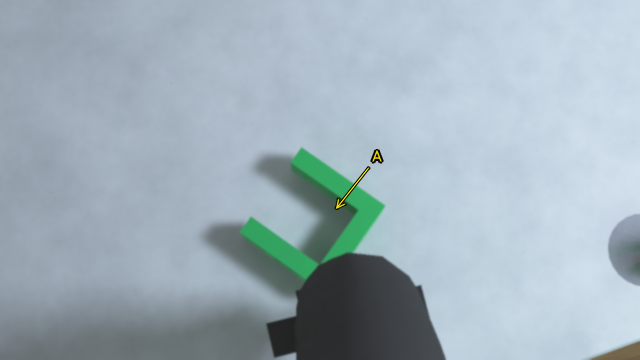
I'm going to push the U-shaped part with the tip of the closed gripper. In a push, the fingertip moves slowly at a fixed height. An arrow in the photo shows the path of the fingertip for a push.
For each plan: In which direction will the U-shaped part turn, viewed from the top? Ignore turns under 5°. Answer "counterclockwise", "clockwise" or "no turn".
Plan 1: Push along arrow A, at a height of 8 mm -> no turn
